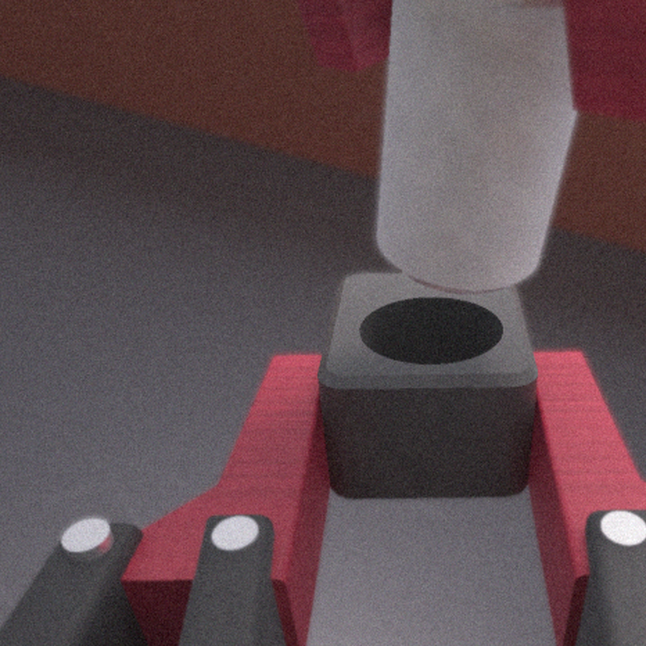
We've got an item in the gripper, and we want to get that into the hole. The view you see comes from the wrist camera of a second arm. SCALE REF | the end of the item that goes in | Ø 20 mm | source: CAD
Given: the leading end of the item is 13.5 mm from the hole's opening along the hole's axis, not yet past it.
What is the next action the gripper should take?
Tilt the item's back end 7° left and 9° farther from the camera, pivoting on its tip. Move the item 3.3 mm left and 7.1 mm farther from the camera. Then slide it straight in.
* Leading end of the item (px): (456, 257)
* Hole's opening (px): (431, 328)
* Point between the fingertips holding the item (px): (511, 52)
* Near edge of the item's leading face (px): (455, 293)
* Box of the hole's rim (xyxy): [359, 297, 503, 364]
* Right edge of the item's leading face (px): (519, 264)
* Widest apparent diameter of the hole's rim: 144 px
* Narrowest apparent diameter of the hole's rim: 67 px
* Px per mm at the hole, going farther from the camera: 3.3
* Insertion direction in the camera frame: [0.01, 0.82, 0.57]
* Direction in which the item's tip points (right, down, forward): [-0.12, 0.72, 0.69]
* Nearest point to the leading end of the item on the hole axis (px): (430, 236)
